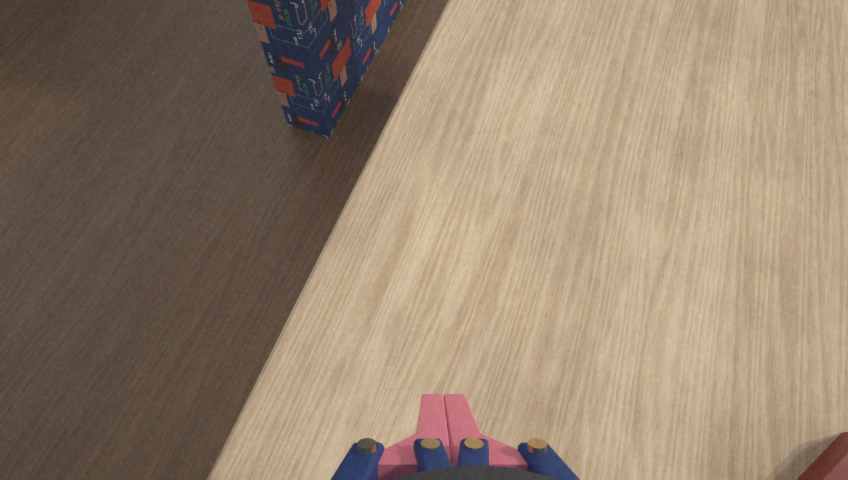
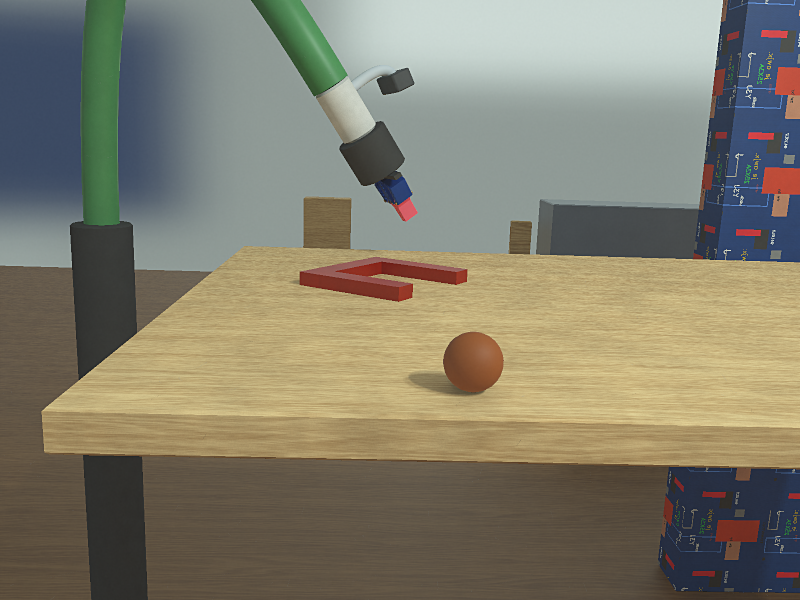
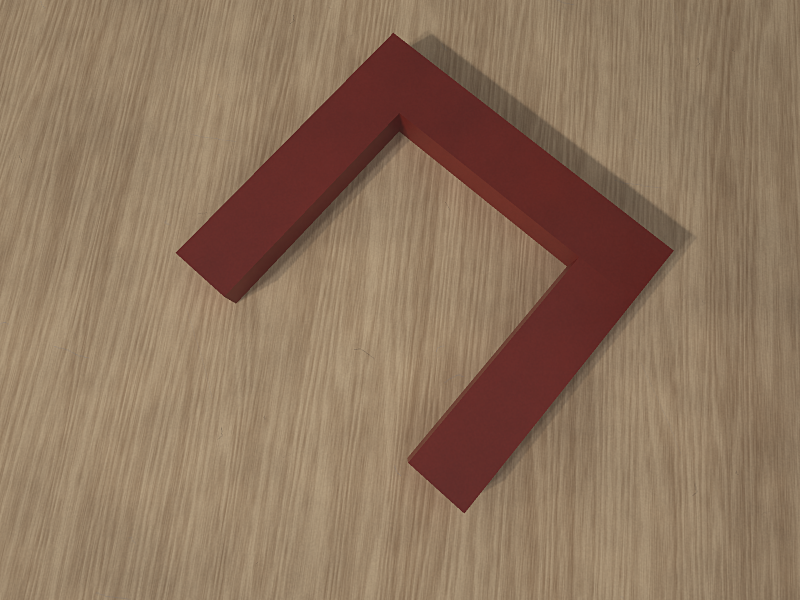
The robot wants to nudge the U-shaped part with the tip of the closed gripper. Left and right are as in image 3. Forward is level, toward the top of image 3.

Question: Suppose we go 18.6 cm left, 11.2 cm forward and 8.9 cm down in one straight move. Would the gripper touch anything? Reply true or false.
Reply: true
